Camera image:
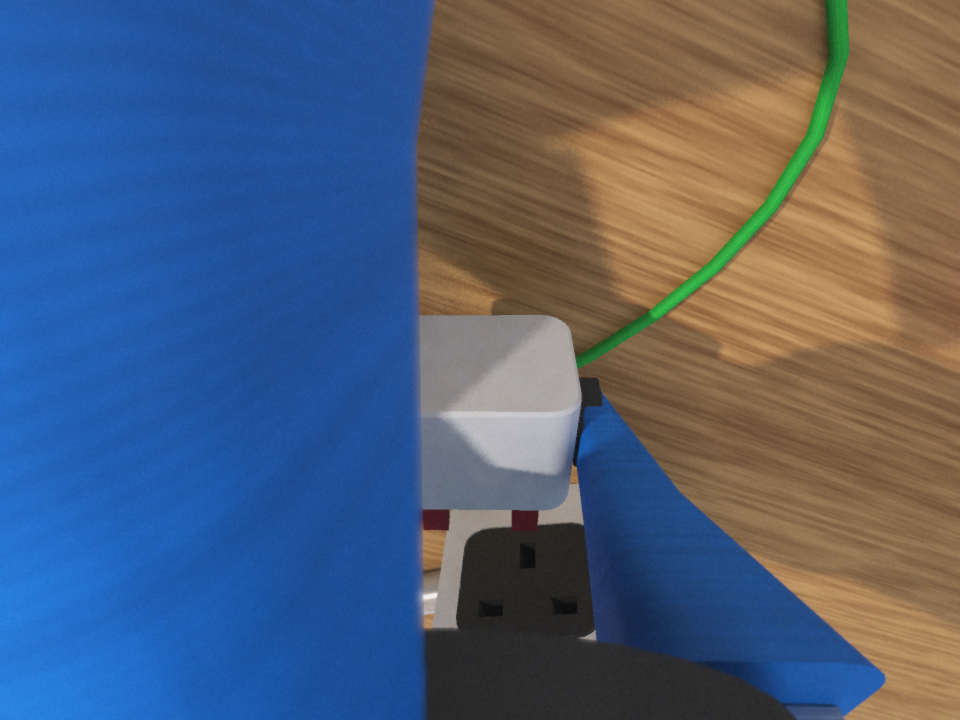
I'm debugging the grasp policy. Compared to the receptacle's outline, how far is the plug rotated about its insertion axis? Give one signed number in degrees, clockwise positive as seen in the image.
-3°
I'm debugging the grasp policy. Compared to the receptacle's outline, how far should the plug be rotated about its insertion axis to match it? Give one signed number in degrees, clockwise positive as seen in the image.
3°
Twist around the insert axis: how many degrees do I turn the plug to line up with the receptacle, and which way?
3°, clockwise
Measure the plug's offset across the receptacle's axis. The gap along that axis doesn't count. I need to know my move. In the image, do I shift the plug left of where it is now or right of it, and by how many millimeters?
Right of it, 5 mm
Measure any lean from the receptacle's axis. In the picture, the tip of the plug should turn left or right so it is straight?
right
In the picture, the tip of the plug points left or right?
left
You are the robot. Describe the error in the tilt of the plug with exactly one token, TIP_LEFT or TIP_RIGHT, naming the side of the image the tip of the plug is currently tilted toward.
TIP_LEFT
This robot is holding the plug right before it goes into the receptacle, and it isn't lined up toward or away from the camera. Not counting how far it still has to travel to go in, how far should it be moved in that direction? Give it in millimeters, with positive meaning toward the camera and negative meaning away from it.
+1 mm
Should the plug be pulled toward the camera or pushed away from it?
pulled
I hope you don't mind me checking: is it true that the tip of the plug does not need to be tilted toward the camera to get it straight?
No
